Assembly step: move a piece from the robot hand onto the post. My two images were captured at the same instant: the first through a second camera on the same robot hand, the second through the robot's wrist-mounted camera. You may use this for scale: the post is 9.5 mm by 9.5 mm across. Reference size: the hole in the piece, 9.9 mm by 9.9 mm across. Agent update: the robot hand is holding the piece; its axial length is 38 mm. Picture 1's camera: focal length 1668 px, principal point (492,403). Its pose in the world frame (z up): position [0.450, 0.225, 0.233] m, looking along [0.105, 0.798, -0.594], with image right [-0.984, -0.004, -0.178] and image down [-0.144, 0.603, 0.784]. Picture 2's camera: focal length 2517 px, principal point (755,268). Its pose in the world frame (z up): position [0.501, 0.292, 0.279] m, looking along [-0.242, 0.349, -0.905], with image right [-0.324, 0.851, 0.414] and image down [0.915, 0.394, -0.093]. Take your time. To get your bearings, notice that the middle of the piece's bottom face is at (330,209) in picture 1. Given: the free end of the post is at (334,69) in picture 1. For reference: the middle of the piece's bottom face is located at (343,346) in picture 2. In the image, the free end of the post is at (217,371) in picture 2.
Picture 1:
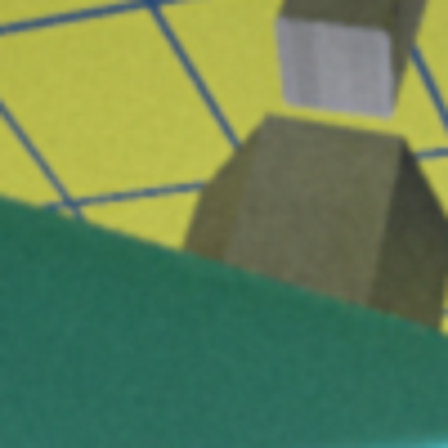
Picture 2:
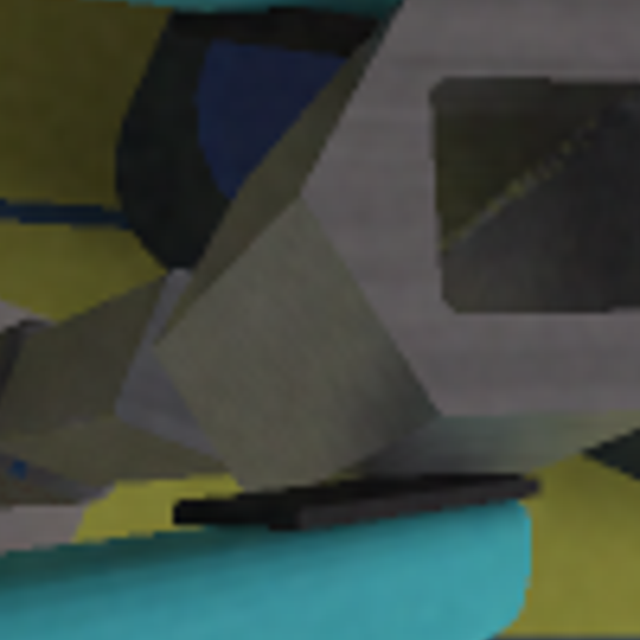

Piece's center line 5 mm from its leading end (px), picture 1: (319,251)
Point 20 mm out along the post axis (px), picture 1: (272,245)
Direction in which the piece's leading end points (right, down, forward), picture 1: [0.10, -0.75, 0.66]
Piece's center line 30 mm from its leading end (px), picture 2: (496,235)
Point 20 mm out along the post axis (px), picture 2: (303,349)
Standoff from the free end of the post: 12.1 mm
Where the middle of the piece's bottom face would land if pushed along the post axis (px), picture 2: (289,360)
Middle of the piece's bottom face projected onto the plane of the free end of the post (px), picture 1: (364,106)
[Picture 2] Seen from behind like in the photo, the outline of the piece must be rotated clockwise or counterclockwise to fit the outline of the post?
clockwise
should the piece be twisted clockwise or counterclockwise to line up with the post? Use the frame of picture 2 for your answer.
clockwise
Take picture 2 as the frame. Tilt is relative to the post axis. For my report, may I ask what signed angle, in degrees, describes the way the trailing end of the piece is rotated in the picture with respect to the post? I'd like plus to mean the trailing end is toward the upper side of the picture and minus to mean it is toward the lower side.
+6°
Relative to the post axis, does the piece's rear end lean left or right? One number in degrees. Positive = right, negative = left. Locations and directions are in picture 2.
-2
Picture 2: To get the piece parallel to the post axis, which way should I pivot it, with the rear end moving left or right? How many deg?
Right, 2°
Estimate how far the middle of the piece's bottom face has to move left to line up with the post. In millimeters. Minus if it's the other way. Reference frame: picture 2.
4.3
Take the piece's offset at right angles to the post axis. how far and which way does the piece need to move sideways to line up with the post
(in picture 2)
4.3 mm left
